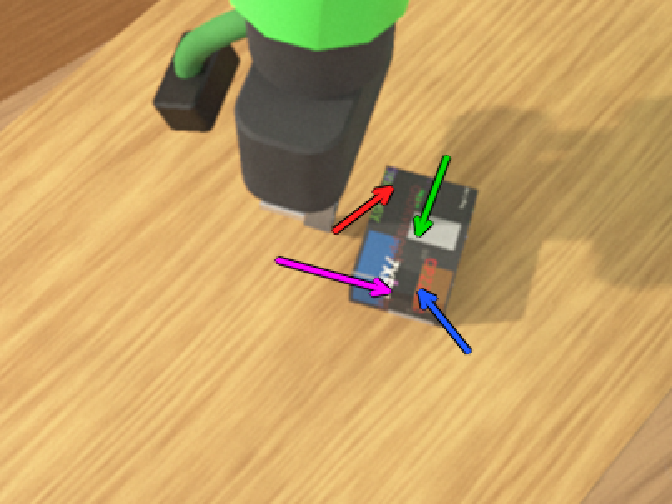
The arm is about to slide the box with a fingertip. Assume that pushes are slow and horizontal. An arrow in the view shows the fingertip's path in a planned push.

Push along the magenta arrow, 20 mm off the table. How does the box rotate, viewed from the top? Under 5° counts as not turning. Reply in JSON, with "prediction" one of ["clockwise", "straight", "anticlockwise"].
{"prediction": "anticlockwise"}
